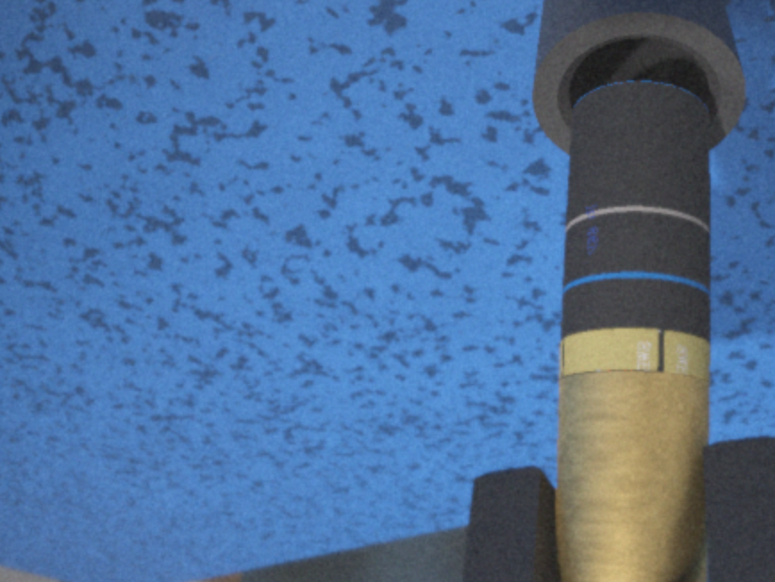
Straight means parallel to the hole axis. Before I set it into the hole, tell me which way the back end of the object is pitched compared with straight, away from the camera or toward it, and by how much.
Away from the camera by 20°
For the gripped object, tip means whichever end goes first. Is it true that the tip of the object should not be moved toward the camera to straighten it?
Yes
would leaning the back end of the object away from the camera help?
no
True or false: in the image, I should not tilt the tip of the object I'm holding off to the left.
False
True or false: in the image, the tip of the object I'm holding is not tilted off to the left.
True
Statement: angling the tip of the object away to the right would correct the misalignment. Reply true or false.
false
